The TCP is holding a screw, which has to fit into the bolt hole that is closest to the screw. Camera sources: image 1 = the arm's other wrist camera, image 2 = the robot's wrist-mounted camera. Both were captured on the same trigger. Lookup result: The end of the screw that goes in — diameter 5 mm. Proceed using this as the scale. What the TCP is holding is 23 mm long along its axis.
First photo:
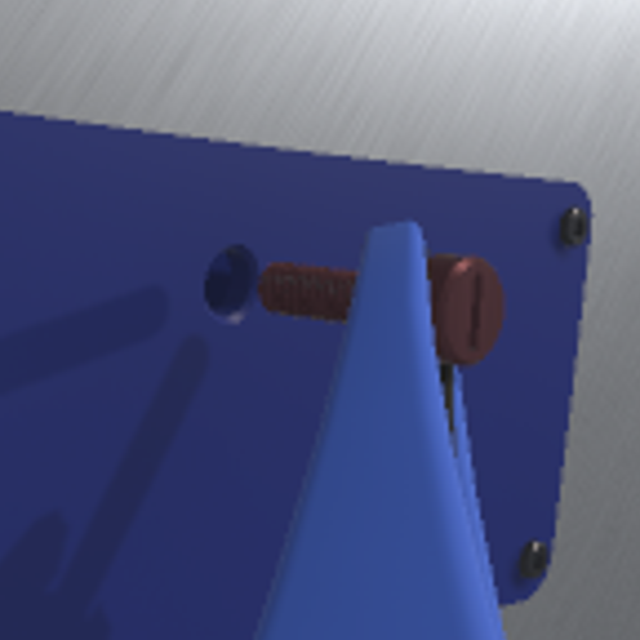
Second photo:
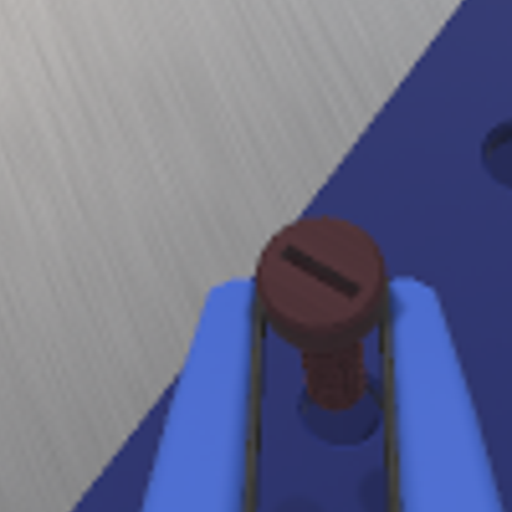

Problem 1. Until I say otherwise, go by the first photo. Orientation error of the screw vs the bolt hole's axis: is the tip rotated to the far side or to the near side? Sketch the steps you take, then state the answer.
If it were straight, the screw would be seen about 50° from end-on
It's seen about 48° from end-on
Its tail end leans 50 - 48 = 2° to the near side, so its tip points to the far side
Final answer: far side

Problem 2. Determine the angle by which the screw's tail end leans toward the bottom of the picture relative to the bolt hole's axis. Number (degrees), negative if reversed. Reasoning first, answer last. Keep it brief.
Tip at [275, 287]
20 mm back along its center line: [449, 309]
If it were straight, that would be at [452, 319]
The difference has a component of 9.4 px toward the top of the picture
At about 11.61 px/mm, that's 9.4 / 11.61 = 0.8 mm
Its tail end leans asin(0.8 / 20) = 2° that way, so its tip points toward the bottom of the picture
Final answer: -2
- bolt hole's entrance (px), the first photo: [232, 284]
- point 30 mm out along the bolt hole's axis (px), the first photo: [498, 332]
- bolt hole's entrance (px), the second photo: [343, 407]
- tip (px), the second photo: [336, 384]
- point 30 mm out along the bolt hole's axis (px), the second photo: [346, 260]
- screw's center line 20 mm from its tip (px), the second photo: [322, 287]
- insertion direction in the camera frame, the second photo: [0.00, 0.61, 0.79]
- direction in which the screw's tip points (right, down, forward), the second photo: [0.06, 0.61, 0.79]
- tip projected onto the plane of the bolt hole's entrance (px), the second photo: [336, 408]
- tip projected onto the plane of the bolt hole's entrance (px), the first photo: [230, 278]
